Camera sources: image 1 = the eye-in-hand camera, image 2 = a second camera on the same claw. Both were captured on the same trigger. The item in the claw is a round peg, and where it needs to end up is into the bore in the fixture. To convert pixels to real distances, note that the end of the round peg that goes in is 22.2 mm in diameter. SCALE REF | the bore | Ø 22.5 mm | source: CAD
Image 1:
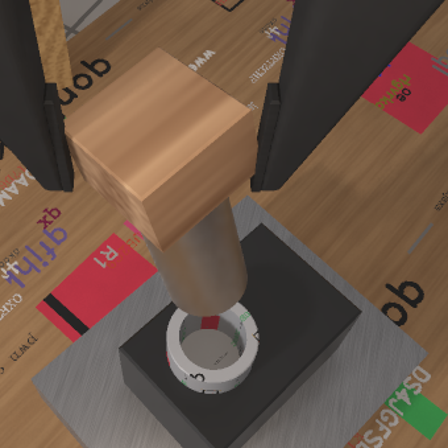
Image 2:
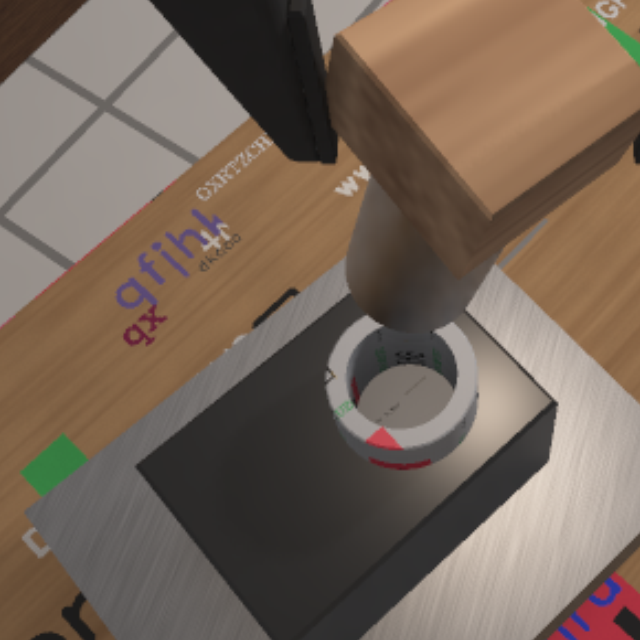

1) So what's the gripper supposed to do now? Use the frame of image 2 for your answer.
Swing the round peg's back end 11° to the left and 7° further from the camera, pivoting on its leading end. Shift the round peg 0.47 cm to the left. Then guide it straight in.

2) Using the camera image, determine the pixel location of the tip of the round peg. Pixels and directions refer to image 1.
[206, 279]

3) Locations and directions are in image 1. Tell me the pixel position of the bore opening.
[212, 336]

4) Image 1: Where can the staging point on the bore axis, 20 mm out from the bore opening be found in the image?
[216, 314]

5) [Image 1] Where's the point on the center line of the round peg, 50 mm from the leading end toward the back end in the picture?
[169, 170]

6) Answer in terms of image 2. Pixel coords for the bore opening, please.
[401, 374]

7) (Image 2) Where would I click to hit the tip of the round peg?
[411, 268]

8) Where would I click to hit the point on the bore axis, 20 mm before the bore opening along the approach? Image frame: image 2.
[395, 336]

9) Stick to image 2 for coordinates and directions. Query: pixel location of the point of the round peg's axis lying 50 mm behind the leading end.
[473, 133]

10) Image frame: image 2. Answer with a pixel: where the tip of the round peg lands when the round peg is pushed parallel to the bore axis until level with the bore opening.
[424, 371]

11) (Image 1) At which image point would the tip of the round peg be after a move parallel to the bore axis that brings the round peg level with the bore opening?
[198, 338]
